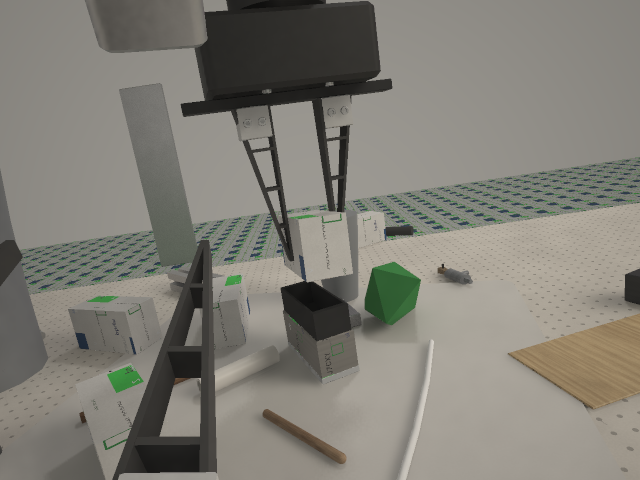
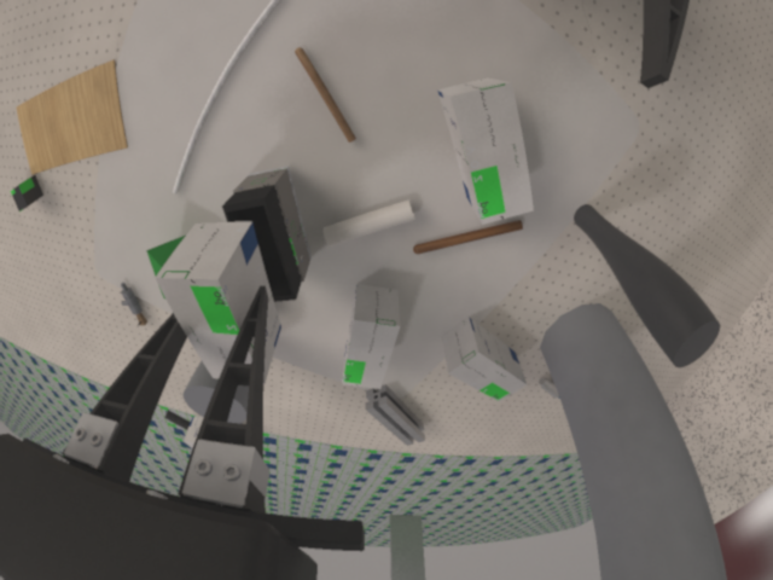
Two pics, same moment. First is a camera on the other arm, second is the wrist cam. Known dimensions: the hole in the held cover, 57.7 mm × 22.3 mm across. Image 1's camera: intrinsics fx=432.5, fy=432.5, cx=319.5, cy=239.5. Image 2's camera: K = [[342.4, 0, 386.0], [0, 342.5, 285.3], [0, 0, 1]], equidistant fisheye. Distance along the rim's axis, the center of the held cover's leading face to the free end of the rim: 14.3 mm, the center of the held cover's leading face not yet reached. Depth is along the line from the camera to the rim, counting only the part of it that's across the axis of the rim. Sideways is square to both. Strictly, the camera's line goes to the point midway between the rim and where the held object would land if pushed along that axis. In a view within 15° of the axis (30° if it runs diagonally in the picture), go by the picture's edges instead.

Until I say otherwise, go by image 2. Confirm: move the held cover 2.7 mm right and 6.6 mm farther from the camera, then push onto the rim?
No. That move goes the wrong way. Swing the held cover's rear end 6° closer to the camera, pivoting on its leading end. Turn it 7° counterclockwise, as seen from its rear end. Move the held cover 2.7 mm right and 6.6 mm closer to the camera. Then guide it straight on.

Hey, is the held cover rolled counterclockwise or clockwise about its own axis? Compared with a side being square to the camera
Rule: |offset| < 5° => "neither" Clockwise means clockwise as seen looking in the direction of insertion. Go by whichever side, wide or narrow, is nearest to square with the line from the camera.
counterclockwise

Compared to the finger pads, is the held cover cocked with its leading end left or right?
right
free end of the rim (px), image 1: (311, 295)
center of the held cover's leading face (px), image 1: (315, 269)
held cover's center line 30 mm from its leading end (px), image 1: (309, 221)
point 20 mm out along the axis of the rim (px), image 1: (306, 264)
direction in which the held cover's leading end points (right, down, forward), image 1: [0.13, 0.98, 0.13]
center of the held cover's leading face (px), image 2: (241, 279)
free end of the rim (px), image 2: (260, 255)
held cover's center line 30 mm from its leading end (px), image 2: (218, 329)
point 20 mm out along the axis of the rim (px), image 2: (247, 280)
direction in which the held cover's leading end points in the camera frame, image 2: [0.03, -0.67, 0.74]
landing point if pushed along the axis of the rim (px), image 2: (250, 262)
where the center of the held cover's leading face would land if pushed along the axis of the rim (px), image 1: (318, 290)

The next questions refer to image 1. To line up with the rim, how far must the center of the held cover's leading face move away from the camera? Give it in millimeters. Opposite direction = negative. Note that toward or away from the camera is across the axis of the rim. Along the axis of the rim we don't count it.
-5.0
